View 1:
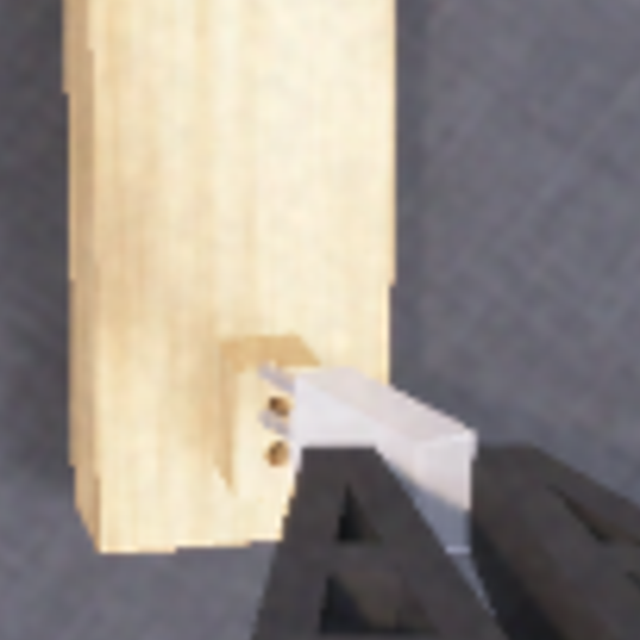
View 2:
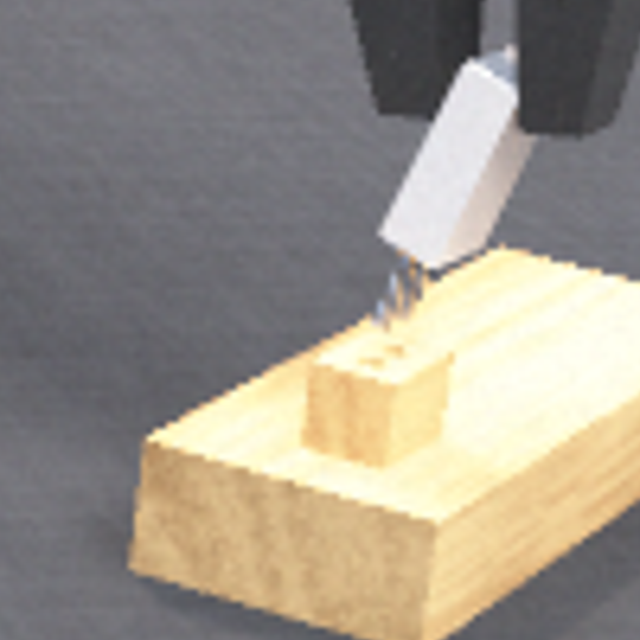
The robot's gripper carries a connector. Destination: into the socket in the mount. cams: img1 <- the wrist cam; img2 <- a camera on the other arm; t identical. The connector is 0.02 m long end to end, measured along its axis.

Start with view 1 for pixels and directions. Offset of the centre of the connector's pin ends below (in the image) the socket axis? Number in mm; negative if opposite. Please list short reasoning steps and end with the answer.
Leading end at [266, 394], socket at [278, 433]
Gap along the axis ≈ 1.3 mm
Pushed straight in, it lands at [261, 387]
Its miss has a component of 46.6 px toward the top of the picture
Scale that way ≈ 12.99 px/mm
Offset = 46.6 / 12.99 = 3.6 mm
So: -3.6

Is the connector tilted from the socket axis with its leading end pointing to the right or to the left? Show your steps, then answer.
Leading end at [266, 394]
20 mm back along its center line: [442, 495]
If it were straight, that would be at [351, 515]
The difference has a component of 95.9 px to the right
At about 15.18 px/mm, that's 95.9 / 15.18 = 6.3 mm
Its back end leans asin(6.3 / 20) = 18° that way, so its leading end points to the left
So: left

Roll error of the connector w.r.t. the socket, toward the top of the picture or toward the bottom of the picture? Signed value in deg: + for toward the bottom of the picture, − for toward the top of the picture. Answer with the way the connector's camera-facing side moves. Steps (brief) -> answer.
Across its leading end, its midline runs from [265, 426] to [266, 362]
Matched to the socket, that would run from [266, 426] to [265, 362]
So it's rolled about 2° toward the top of the picture
So: -2
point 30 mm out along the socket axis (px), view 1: [415, 629]
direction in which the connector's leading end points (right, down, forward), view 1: [-0.43, -0.15, 0.89]
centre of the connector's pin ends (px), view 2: [390, 320]
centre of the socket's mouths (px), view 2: [383, 355]
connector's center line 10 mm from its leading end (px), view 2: [452, 199]
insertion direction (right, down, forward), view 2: [-0.13, 0.90, 0.42]
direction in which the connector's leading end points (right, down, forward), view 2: [-0.41, 0.77, 0.49]
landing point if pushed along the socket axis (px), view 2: [388, 338]
